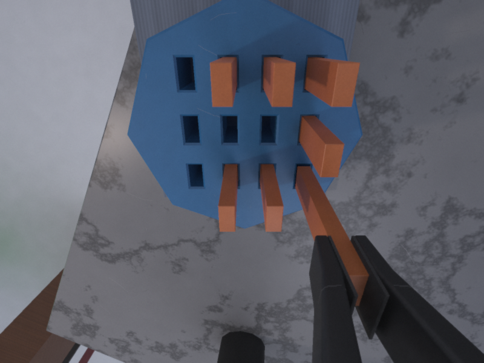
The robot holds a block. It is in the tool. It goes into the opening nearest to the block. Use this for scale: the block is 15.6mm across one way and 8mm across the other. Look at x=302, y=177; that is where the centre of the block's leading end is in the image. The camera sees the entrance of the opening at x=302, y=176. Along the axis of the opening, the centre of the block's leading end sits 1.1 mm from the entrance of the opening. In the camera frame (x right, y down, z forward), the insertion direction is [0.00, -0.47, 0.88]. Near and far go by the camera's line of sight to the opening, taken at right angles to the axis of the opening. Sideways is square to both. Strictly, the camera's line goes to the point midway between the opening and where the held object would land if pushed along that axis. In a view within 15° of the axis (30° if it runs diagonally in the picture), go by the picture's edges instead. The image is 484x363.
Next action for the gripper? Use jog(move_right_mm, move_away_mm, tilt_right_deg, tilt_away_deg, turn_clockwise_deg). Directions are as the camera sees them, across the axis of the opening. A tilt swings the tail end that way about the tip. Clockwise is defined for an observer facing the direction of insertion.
jog(0.2, 0.3, 0, 0, 0)
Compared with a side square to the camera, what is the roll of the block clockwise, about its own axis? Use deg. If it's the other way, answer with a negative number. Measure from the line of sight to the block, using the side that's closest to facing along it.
+27
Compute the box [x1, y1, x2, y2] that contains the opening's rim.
[294, 165, 310, 187]
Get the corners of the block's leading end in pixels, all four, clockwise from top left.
x=297, y=166, x=310, y=166, x=307, y=187, x=295, y=187
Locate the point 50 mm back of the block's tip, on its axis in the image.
x=323, y=224
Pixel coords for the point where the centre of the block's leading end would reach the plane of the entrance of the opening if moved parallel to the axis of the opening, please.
x=302, y=176
